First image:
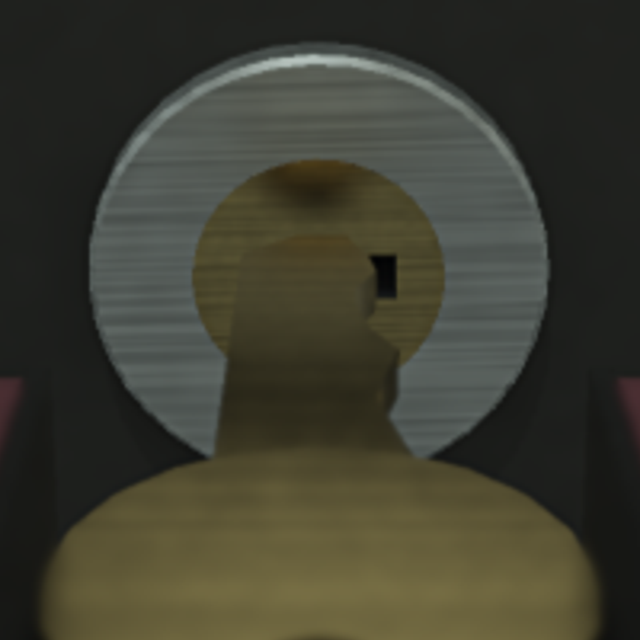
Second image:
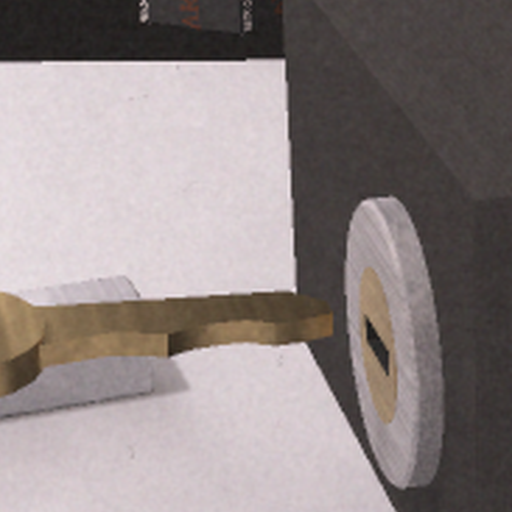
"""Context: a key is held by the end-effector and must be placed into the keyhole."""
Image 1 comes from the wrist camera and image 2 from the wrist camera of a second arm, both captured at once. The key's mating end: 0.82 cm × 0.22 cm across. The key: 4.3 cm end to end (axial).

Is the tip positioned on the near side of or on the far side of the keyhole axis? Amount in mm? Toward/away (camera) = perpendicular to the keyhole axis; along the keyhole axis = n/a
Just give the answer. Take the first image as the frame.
3.4 mm to the near side
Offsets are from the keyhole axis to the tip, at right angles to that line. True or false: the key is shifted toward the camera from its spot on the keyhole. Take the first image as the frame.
True
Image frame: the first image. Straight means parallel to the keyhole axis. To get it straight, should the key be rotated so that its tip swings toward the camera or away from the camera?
Toward the camera
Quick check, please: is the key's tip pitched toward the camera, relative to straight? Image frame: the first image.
No
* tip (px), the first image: (321, 254)
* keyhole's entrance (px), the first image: (318, 278)
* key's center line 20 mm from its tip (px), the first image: (320, 424)
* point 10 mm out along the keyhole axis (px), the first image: (318, 363)
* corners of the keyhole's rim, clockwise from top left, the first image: (239, 258), (396, 254), (397, 299), (241, 303)
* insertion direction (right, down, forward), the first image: [0.00, -0.21, 0.98]
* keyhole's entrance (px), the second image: (377, 345)
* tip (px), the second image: (329, 318)
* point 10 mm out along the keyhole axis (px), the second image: (268, 360)
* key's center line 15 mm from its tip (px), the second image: (162, 329)
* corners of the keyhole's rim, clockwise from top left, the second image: (365, 313), (389, 351), (389, 379), (366, 340)
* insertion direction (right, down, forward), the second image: [0.98, -0.14, 0.14]
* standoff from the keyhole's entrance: 4.3 mm
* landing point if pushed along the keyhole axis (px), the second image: (377, 312)
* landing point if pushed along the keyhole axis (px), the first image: (321, 222)
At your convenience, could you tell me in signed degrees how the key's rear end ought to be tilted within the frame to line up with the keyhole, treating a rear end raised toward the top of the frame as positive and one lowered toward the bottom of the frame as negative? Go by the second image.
-3°
